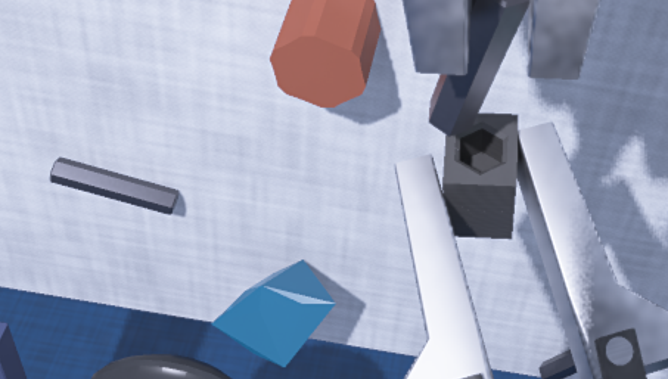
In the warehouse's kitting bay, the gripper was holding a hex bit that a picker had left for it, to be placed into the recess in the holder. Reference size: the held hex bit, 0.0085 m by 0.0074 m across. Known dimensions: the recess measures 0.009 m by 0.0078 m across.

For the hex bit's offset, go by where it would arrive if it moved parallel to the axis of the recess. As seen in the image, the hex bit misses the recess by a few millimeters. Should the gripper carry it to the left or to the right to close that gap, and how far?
To the right, 5 mm

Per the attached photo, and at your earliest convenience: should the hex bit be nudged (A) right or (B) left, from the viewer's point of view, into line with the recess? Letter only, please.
A

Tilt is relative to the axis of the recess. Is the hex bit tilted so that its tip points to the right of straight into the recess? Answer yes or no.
no
